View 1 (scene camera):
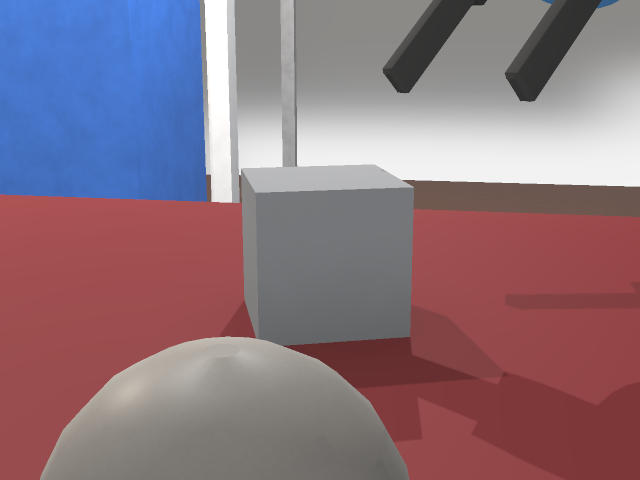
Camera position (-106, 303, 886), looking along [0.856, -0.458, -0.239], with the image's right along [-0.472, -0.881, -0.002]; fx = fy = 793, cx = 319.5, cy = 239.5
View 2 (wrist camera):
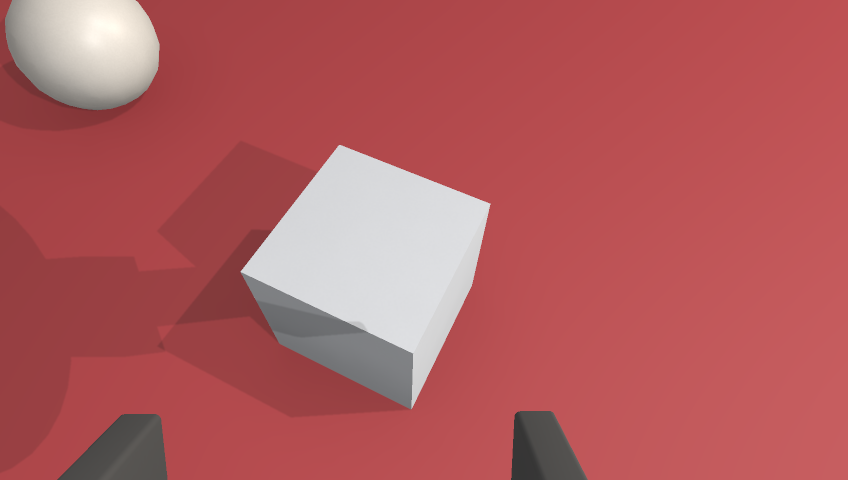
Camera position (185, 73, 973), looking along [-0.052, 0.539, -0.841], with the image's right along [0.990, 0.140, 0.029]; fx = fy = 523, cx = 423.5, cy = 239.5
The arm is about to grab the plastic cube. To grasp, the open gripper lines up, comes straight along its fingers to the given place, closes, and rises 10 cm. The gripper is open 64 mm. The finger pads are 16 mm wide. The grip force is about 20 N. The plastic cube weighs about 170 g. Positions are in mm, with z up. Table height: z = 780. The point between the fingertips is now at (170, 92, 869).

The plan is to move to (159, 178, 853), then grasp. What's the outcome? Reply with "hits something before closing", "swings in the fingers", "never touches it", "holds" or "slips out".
never touches it

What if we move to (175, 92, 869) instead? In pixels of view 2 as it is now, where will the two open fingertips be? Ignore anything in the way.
(196, 451) and (539, 448)

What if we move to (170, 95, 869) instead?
(174, 432) and (511, 429)
